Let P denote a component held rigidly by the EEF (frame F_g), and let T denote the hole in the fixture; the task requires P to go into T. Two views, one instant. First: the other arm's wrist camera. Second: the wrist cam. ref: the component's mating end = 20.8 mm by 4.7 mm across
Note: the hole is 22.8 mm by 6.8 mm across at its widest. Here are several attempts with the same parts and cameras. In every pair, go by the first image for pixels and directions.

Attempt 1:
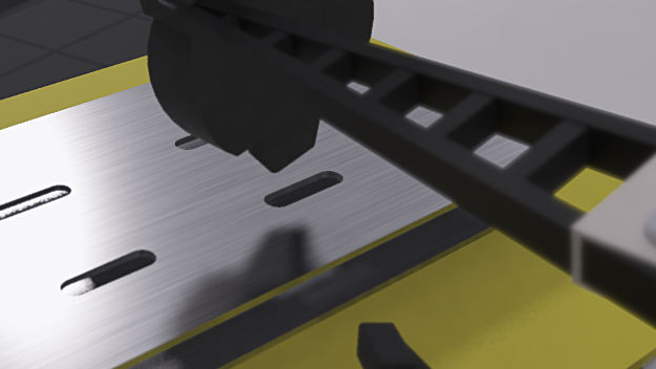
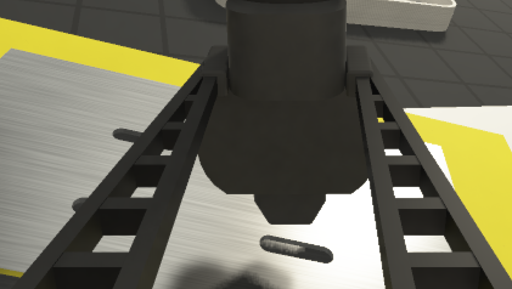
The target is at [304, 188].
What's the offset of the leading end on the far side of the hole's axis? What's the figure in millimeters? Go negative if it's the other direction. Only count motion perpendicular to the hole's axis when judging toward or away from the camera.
-3.0
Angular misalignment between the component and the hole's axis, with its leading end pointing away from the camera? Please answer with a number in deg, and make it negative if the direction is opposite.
7
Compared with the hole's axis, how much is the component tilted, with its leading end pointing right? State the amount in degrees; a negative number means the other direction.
14
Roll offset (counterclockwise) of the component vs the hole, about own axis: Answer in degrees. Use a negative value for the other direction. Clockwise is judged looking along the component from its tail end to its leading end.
0
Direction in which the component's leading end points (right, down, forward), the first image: [0.28, 0.70, 0.65]
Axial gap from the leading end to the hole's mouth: 9.9 mm

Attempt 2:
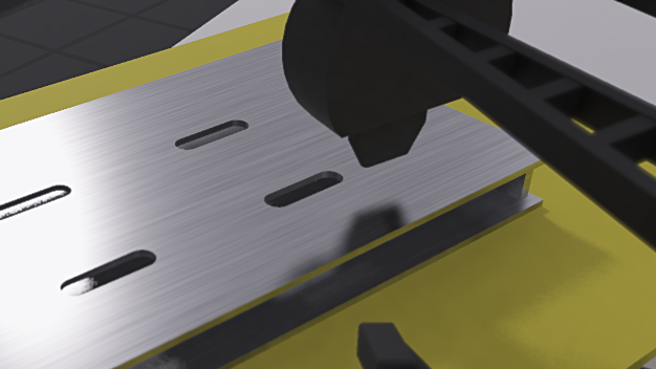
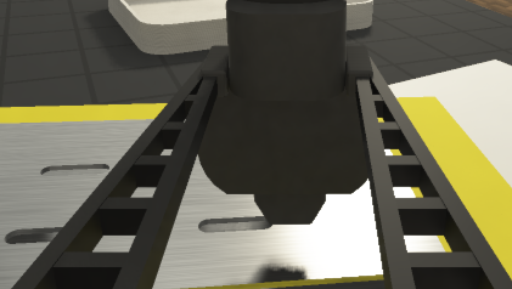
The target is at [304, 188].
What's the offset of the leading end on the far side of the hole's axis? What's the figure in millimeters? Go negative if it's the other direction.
4.1
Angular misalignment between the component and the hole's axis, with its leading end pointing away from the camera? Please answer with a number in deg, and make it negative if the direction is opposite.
3
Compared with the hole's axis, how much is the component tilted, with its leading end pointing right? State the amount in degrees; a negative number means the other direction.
0
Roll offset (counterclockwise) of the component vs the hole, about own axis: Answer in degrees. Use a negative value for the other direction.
-8
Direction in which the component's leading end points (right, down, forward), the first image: [0.05, 0.76, 0.65]
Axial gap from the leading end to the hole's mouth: 7.1 mm

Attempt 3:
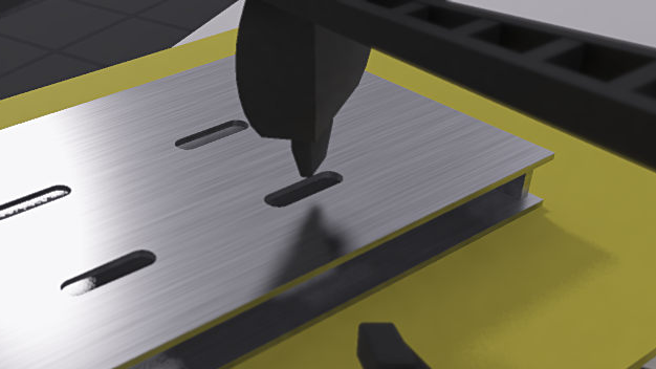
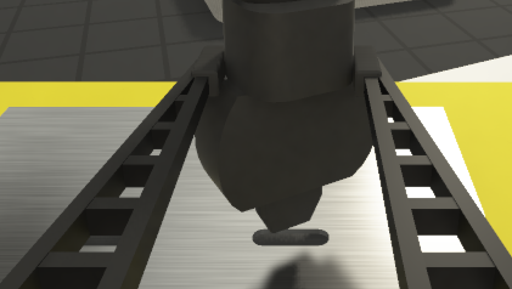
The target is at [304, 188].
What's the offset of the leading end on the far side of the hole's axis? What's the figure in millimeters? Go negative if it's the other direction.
-1.9
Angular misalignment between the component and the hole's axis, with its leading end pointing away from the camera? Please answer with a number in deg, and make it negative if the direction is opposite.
-4
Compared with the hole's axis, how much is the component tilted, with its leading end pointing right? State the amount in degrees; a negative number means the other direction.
4
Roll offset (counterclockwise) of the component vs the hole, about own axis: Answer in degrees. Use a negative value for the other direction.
30
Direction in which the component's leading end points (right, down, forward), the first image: [0.09, 0.84, 0.54]
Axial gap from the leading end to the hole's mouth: 7.3 mm
